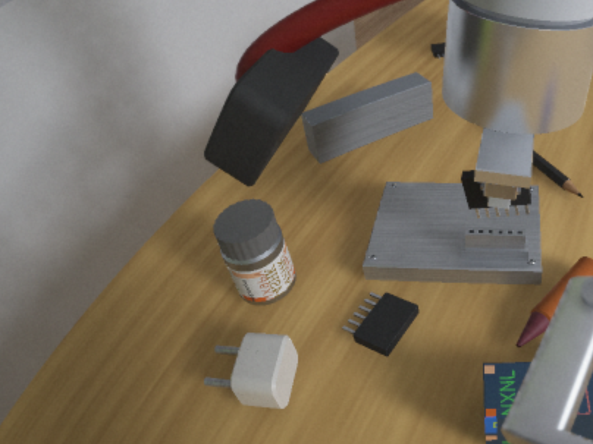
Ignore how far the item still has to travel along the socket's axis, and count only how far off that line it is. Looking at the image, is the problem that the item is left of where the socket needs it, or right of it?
It's right of it.
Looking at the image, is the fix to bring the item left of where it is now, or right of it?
The fix is to bring it left.
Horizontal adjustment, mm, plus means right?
-4.0 mm
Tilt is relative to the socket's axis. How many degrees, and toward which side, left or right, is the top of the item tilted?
10 degrees, left
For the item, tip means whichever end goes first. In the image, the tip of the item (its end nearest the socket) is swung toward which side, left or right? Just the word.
right
